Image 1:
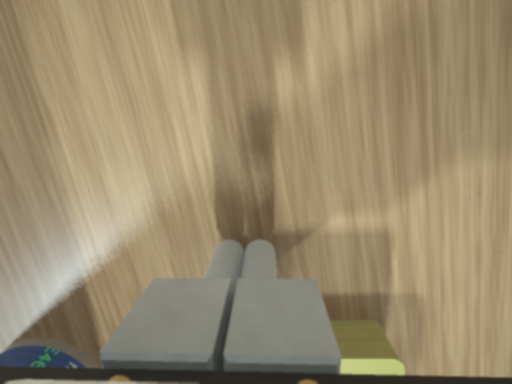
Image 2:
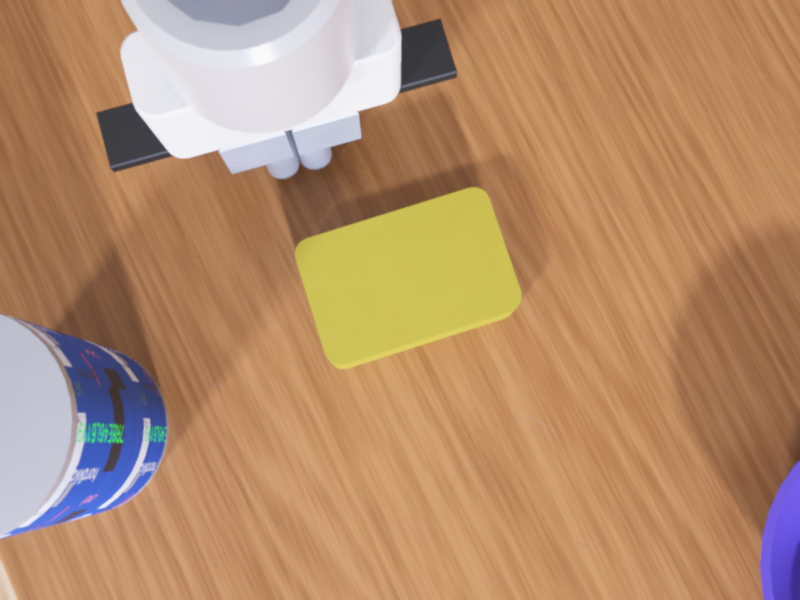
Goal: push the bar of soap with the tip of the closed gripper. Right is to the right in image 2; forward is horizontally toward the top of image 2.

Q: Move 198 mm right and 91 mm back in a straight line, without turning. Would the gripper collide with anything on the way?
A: Yes.
